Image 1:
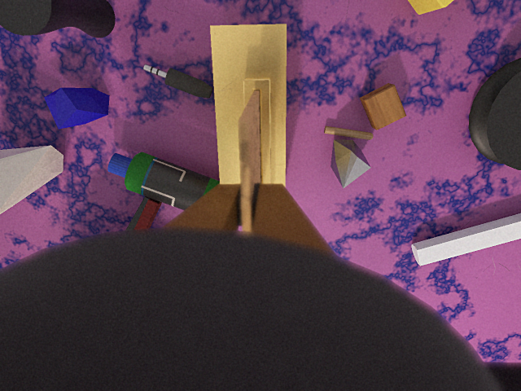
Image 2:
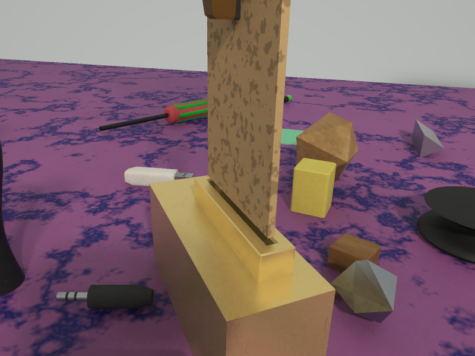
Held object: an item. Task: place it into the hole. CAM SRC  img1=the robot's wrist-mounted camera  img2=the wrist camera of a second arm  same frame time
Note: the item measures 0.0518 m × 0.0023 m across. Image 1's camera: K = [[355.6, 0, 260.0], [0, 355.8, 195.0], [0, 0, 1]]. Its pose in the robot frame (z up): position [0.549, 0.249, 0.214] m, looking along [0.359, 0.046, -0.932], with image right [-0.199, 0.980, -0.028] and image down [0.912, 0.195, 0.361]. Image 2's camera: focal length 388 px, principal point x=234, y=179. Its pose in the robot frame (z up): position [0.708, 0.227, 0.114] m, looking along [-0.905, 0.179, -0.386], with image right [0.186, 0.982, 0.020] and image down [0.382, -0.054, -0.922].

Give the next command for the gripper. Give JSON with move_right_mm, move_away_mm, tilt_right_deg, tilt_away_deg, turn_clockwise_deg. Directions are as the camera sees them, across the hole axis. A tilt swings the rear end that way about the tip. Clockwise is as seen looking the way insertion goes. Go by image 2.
{"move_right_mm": 0.1, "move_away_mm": 0.0, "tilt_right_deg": 0, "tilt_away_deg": 0, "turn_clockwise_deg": 0}
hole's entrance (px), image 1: x=258, y=148
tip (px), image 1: x=257, y=149
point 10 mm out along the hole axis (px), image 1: x=257, y=153
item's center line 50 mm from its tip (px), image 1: x=252, y=185
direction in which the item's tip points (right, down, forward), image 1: [0.03, -0.36, 0.93]
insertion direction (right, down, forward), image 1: [0.03, -0.36, 0.93]
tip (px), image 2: x=236, y=201
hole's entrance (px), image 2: x=236, y=206
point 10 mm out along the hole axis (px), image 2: x=236, y=180
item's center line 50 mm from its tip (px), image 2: x=239, y=52
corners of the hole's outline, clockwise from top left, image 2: x=207, y=179, x=214, y=178, x=275, y=242, x=267, y=244
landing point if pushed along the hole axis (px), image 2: x=235, y=206
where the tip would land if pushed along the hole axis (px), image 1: x=257, y=148
